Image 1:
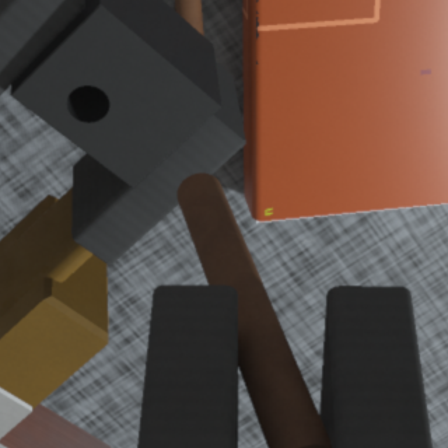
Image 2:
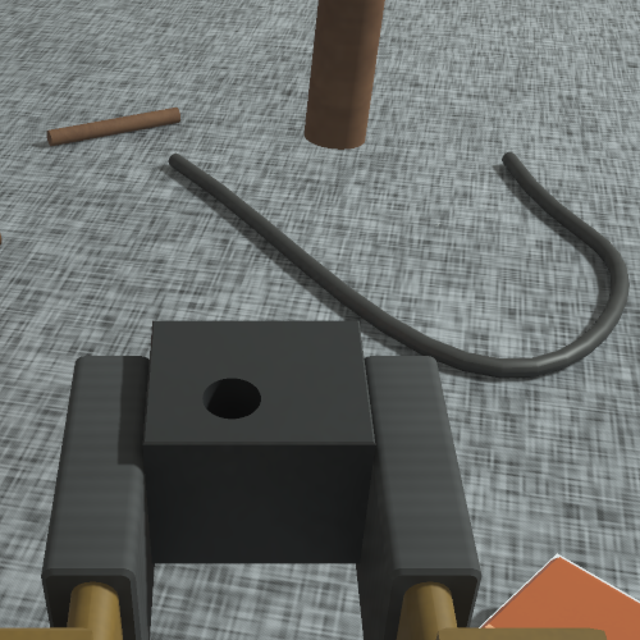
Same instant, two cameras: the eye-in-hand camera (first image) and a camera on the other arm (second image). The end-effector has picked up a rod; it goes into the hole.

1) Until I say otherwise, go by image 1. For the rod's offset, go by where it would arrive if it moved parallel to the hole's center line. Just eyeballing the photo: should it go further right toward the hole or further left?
It should go further left.
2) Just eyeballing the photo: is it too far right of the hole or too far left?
It's too far right.
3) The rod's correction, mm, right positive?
-15.6 mm
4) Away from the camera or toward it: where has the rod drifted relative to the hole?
Toward it
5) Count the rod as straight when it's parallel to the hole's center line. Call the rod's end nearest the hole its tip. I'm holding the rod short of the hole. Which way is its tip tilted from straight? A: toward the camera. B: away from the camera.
B
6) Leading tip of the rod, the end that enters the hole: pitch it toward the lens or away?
Toward the lens
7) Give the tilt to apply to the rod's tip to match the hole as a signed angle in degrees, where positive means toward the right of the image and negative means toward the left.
+8°
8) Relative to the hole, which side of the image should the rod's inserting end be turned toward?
Right
